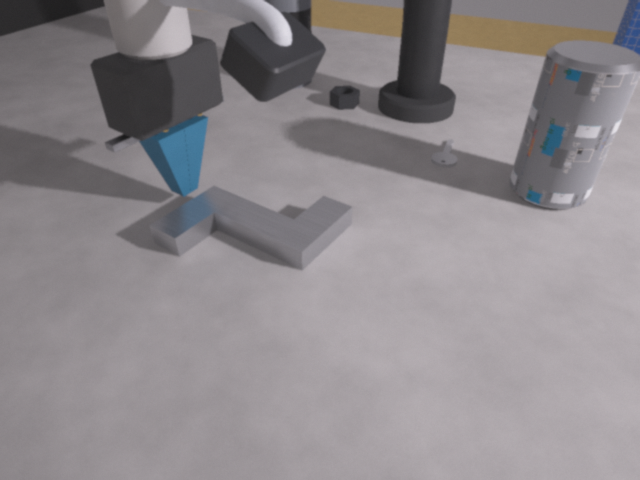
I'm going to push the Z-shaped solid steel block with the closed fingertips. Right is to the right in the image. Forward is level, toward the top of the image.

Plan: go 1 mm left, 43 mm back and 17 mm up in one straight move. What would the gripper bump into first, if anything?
Nothing
